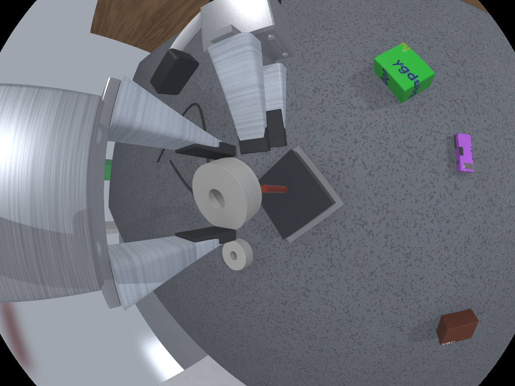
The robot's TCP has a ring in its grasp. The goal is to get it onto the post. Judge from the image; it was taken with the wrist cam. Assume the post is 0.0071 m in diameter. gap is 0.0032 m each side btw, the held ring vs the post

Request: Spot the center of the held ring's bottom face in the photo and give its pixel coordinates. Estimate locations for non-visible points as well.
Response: [233, 189]
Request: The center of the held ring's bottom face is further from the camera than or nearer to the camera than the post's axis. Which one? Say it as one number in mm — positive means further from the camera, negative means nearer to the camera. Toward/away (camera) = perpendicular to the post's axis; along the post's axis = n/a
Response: -1
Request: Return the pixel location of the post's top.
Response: [263, 188]
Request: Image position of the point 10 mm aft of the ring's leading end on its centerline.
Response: [223, 194]
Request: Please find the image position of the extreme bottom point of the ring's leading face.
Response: [239, 218]
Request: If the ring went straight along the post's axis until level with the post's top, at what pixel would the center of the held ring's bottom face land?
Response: [264, 190]
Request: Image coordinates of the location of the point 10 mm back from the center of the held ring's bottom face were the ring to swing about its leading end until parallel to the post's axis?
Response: [222, 189]
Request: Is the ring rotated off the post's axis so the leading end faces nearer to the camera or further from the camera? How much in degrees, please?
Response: 2° further
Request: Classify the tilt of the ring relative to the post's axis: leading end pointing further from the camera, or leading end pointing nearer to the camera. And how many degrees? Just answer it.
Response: 2° further
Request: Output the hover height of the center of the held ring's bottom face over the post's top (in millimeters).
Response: 40
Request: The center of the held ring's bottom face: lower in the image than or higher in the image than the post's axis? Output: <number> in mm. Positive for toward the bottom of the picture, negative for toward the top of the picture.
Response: 1
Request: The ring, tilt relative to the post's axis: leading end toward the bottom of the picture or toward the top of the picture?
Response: Up
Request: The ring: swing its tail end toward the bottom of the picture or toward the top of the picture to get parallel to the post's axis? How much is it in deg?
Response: 21° up
